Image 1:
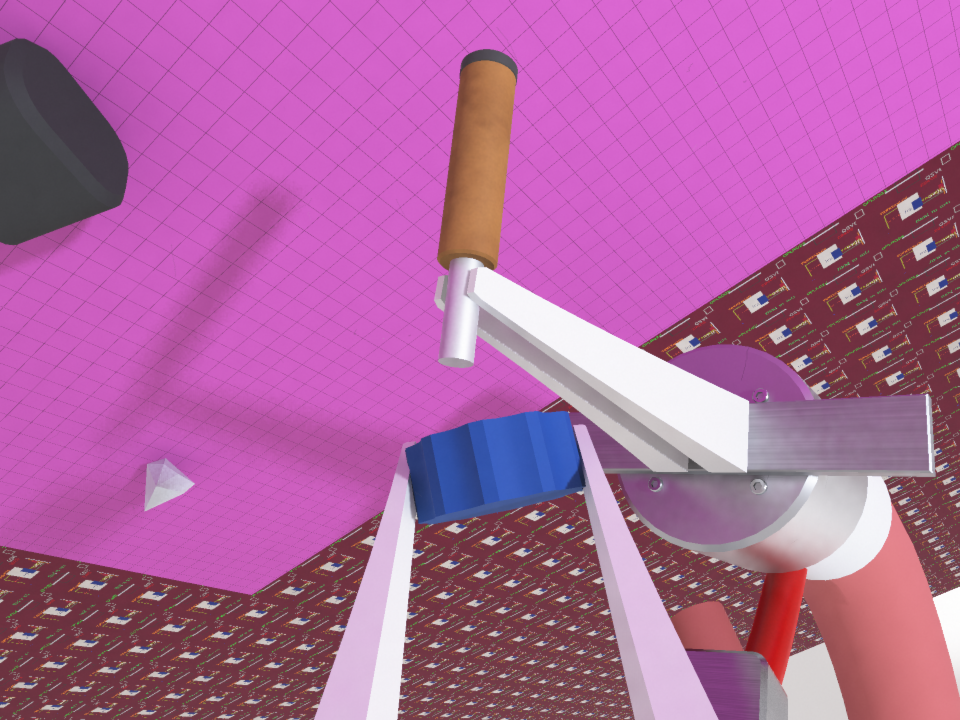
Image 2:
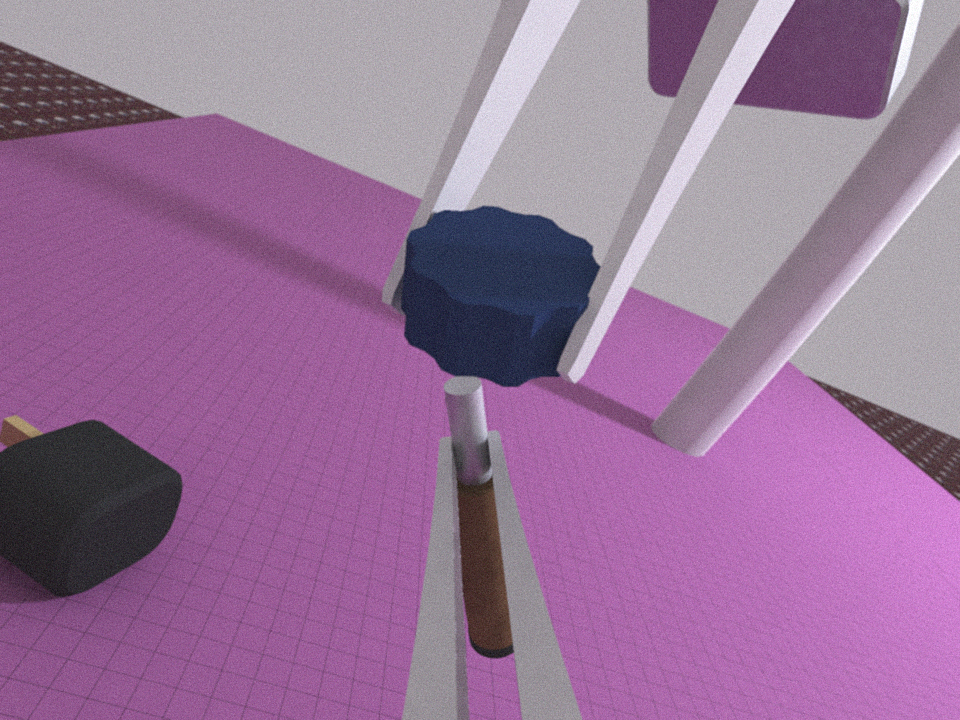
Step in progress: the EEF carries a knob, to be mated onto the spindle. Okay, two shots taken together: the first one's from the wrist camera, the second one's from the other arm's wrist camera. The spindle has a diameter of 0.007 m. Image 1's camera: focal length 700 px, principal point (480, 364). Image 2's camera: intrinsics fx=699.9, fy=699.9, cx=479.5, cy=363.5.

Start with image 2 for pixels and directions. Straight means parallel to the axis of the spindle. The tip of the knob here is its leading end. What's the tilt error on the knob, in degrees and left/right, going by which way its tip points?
13.3° left
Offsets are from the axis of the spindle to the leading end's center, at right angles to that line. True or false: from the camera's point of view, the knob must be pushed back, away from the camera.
True
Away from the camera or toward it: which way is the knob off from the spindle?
toward
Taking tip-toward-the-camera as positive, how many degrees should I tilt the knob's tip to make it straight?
11.7 degrees
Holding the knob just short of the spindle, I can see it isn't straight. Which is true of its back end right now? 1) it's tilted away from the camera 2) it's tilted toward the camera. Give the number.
2
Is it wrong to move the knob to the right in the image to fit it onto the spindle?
Yes
